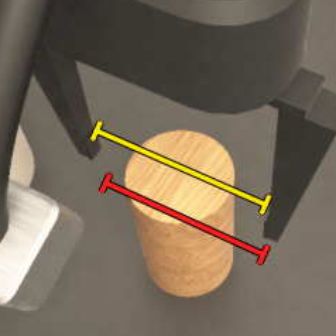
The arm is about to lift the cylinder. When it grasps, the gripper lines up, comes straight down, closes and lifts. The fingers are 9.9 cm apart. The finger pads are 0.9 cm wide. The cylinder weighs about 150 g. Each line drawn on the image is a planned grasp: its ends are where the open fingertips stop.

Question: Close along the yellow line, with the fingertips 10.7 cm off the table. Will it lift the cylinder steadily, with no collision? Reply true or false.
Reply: false
